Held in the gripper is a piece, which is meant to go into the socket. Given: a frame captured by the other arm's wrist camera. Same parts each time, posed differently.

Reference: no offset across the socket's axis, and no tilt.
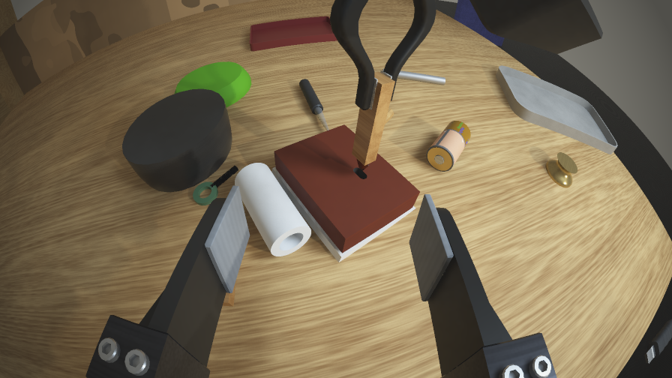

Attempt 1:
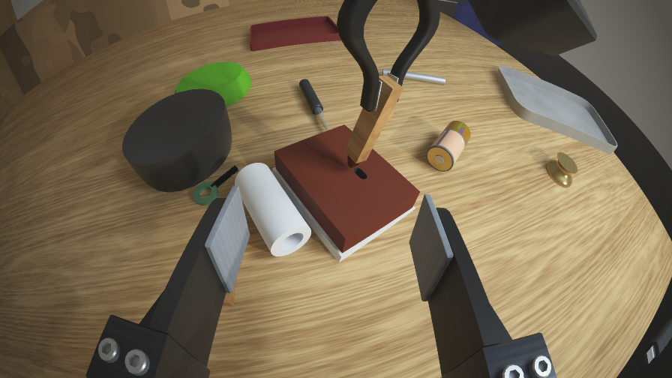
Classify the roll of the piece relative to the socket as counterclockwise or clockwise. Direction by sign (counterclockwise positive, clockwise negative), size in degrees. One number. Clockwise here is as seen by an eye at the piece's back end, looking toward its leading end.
0.0
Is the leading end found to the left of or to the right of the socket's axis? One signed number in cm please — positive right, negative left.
-0.8
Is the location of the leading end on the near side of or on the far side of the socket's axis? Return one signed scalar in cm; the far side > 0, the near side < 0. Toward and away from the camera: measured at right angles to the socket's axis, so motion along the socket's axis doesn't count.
0.2

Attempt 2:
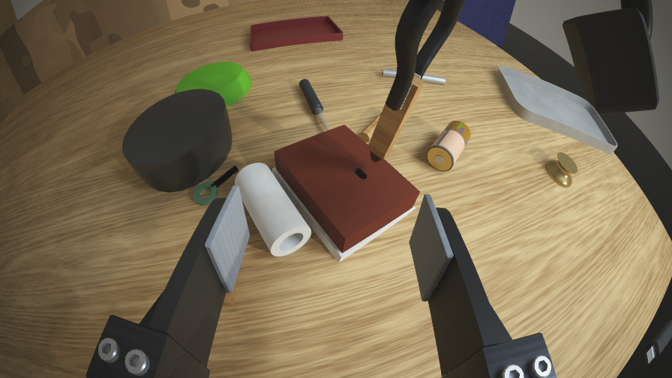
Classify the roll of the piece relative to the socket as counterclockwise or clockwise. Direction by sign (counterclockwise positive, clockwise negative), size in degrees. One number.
16.9
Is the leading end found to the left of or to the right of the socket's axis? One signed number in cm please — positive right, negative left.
0.7
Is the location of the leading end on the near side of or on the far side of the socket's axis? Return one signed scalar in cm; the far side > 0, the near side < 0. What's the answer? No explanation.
0.7
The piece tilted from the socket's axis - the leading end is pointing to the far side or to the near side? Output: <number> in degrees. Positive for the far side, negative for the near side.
4.0

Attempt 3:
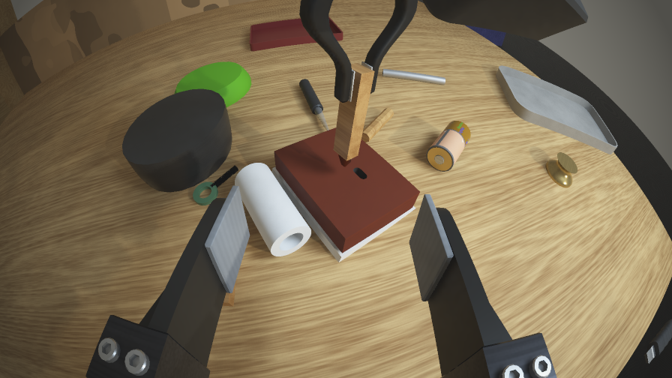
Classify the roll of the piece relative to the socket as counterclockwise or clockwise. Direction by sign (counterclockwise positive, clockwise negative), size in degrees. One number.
3.8
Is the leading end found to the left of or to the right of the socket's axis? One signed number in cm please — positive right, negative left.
-1.3
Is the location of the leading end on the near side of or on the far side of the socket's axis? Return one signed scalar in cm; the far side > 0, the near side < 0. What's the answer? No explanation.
-0.3
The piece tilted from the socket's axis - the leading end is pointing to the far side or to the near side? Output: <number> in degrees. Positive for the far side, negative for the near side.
-3.1

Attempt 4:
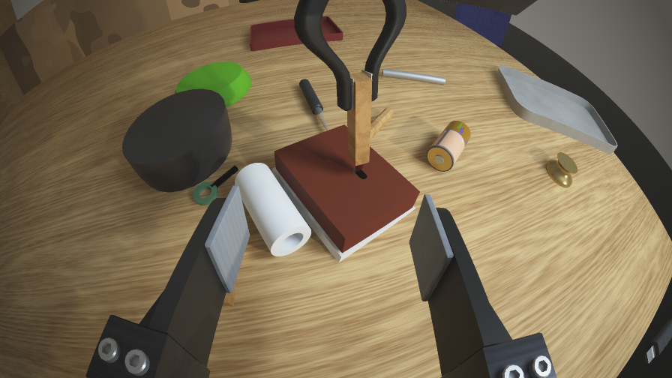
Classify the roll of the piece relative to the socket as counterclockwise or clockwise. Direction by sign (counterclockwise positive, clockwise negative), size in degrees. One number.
-16.3
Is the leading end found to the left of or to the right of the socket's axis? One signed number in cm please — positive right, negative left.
-0.2
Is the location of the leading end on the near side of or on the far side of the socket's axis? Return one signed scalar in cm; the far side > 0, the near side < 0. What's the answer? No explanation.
0.1
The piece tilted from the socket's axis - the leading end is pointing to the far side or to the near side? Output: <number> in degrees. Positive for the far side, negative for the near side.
-2.1

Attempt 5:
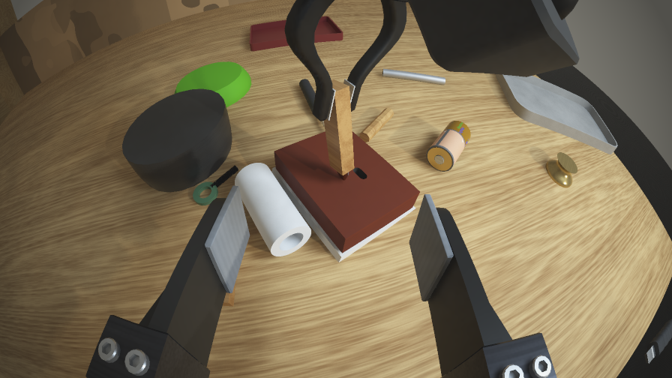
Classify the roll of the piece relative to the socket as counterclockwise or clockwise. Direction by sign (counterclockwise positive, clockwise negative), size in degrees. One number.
2.6
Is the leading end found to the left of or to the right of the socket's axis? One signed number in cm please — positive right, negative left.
-1.1
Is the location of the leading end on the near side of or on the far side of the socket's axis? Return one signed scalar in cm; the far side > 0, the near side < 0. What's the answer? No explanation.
-0.9
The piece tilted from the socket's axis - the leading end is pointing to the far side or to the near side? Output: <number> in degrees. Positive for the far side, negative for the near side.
-0.4

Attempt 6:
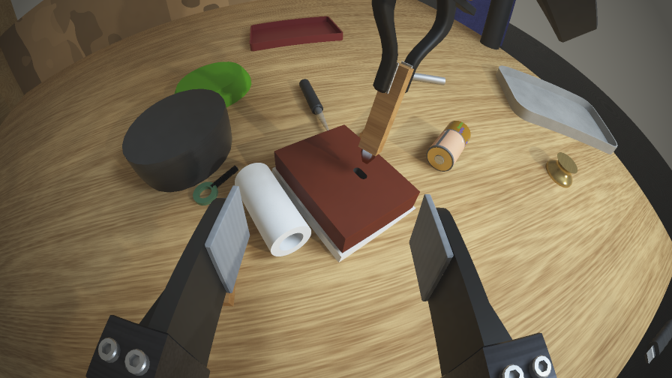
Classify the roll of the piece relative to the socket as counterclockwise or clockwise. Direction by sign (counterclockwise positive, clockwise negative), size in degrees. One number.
18.0
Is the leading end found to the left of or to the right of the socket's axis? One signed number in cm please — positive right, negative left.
0.2
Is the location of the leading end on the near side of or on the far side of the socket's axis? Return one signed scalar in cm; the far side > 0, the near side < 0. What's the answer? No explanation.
0.0
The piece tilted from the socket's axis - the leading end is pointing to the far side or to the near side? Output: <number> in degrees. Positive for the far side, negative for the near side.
-12.5

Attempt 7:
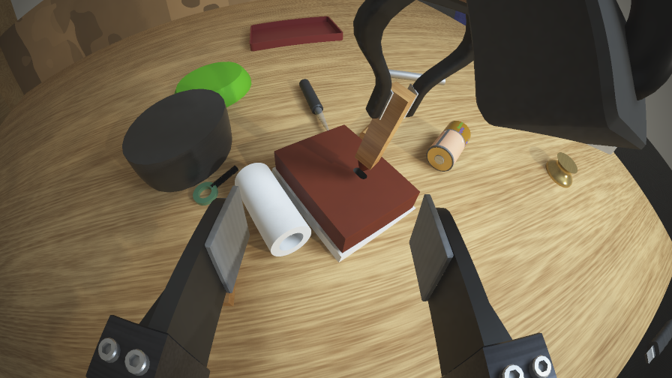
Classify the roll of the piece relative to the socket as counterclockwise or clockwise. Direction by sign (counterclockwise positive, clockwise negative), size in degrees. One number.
15.1
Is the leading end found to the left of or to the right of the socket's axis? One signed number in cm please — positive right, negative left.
0.0
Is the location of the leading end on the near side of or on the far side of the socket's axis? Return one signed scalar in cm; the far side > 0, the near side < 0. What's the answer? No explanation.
-0.2
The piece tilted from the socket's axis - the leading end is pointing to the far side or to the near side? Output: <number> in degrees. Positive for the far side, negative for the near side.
7.1
